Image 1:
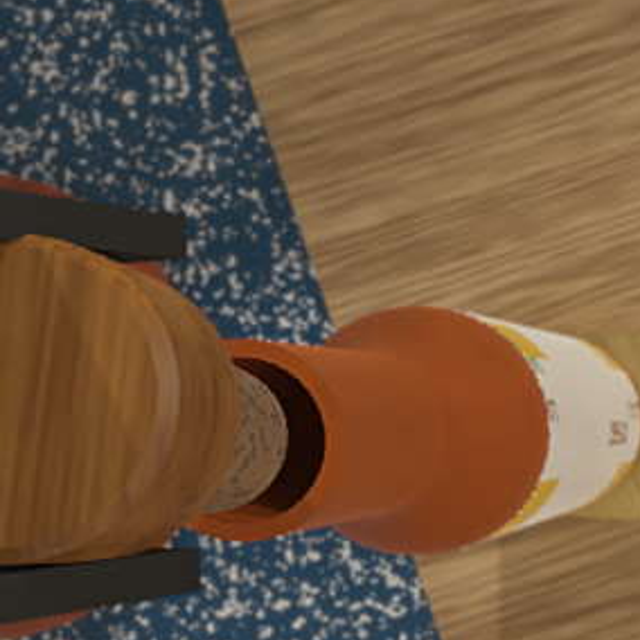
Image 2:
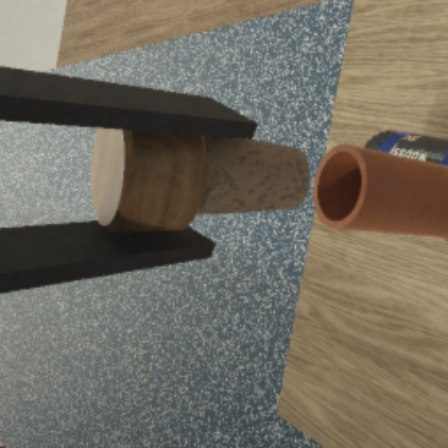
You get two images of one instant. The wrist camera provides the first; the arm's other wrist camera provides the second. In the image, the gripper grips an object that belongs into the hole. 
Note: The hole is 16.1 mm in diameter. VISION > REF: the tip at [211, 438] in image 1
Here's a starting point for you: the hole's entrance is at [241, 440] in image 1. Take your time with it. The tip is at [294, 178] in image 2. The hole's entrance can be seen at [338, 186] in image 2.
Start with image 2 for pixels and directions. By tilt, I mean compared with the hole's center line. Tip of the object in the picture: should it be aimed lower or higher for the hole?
lower

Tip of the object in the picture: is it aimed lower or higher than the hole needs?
higher

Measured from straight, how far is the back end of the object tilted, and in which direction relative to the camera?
4.1°, away from the camera

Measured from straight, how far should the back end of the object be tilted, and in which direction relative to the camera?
4.1°, toward the camera

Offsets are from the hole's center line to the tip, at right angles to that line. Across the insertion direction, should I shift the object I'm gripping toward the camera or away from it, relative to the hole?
I should shift it toward the camera.

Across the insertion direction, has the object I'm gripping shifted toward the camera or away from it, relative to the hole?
It has shifted away from the camera.

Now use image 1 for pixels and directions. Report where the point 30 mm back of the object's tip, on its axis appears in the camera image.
[31, 402]

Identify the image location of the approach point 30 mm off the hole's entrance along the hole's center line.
[70, 449]

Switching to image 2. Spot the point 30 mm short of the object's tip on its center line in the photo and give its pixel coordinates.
[132, 168]

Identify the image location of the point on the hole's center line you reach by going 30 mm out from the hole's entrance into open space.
[203, 166]

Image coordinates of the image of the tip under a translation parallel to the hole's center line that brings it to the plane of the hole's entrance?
[334, 184]

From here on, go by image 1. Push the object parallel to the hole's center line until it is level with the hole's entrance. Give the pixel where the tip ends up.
[259, 436]
